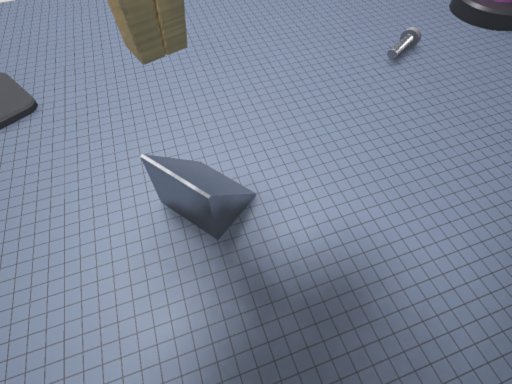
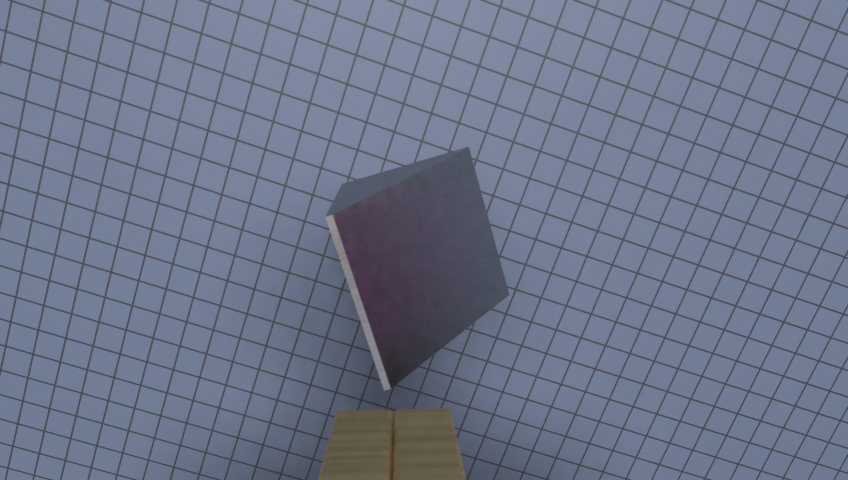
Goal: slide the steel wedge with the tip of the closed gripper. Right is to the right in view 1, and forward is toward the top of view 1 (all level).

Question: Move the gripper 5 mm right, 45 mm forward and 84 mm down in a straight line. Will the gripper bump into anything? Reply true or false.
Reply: false
